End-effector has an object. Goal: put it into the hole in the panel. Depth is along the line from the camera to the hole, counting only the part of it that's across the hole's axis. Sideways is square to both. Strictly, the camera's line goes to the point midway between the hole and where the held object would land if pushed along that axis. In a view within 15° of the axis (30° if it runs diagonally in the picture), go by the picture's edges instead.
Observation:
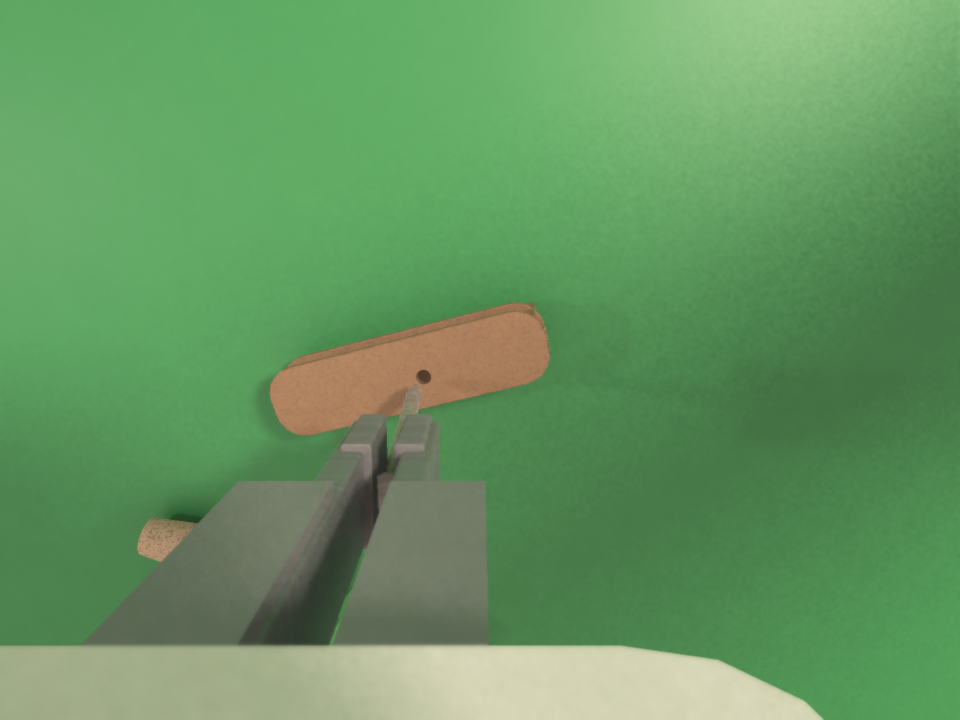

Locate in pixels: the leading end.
[416, 385]
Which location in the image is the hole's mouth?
[423, 377]
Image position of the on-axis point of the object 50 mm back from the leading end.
[399, 450]
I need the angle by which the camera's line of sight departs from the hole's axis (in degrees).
19 deg
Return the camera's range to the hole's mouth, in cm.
23.7 cm
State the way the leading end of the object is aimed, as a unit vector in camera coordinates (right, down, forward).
[0.00, -0.30, 0.95]
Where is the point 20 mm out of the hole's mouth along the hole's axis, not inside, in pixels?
[413, 396]
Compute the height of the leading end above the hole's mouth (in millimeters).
6 mm
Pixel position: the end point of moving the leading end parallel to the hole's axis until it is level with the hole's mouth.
[419, 379]
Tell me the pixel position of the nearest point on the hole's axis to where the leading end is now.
[420, 382]
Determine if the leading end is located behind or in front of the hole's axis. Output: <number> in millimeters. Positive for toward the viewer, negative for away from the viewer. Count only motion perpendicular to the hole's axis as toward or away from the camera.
-1
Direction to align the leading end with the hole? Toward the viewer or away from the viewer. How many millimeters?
toward, 1 mm
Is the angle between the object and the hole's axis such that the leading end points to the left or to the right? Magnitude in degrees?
left, 5 deg
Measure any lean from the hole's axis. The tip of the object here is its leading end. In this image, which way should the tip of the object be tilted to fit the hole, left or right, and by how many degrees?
Right, 5 degrees
